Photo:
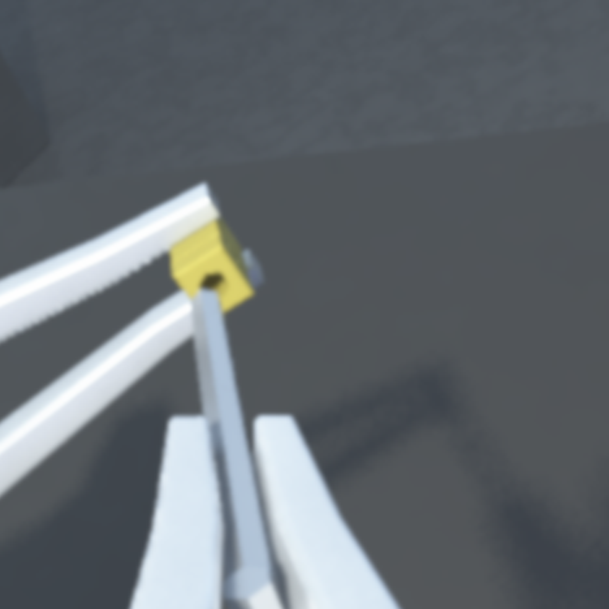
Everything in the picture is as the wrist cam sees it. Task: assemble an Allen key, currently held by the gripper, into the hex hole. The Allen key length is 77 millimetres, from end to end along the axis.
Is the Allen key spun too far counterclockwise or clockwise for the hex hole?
Clockwise
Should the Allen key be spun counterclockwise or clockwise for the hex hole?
Counterclockwise
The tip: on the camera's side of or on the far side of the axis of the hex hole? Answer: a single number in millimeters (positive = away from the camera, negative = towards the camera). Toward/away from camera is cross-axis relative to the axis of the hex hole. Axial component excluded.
-3.2
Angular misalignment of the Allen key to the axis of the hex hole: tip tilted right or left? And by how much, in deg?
0 degrees
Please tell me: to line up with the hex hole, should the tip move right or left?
right
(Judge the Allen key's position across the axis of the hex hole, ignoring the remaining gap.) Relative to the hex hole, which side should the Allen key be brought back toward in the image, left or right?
Right
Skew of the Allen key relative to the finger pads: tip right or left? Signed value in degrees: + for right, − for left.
0
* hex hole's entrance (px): (214, 285)
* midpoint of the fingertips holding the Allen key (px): (231, 455)
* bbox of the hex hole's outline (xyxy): [199, 272, 229, 299]
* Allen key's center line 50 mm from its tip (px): (232, 466)
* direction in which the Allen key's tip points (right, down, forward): [-0.13, -0.47, 0.87]
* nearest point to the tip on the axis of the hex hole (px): (221, 322)
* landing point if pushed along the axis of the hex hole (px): (200, 268)
